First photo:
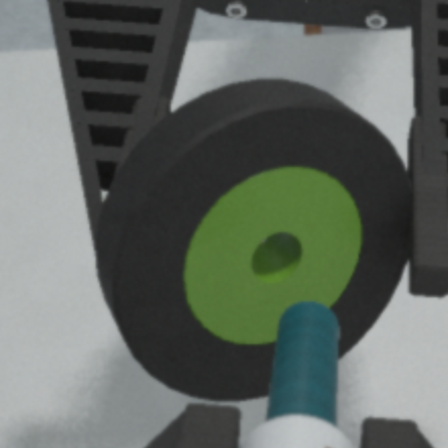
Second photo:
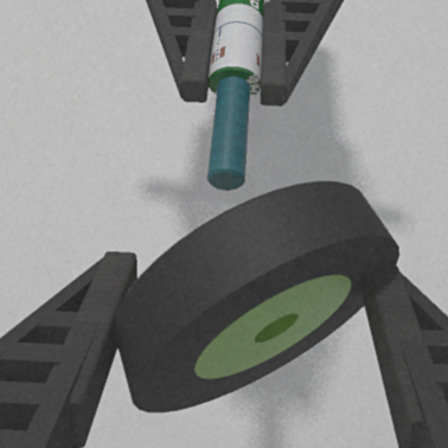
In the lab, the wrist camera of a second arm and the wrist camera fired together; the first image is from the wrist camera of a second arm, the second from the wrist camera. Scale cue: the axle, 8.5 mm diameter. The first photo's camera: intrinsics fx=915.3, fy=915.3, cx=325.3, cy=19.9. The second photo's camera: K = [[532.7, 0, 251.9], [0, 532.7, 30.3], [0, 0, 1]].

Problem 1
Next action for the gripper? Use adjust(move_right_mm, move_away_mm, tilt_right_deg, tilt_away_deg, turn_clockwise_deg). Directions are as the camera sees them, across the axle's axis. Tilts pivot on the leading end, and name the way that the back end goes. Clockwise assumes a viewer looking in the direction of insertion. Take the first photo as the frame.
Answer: adjust(5.9, -0.2, 28, -1, 0)
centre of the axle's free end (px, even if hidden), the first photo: (308, 326)
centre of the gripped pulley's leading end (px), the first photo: (277, 257)
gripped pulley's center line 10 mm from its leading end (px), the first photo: (253, 229)
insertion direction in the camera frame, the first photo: [-0.02, 0.23, -0.97]
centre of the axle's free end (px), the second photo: (225, 181)
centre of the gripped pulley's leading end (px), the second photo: (248, 268)
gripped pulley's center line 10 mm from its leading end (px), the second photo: (272, 318)
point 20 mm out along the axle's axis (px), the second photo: (217, 273)
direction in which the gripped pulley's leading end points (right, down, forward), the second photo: [-0.43, -0.61, 0.66]
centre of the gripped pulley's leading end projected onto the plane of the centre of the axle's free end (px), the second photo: (252, 182)
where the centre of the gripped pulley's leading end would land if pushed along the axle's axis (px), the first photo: (267, 322)
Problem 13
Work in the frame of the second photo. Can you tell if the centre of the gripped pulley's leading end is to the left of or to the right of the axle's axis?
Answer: right
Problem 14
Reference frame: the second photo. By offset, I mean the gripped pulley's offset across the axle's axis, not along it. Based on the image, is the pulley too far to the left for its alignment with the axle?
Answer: No
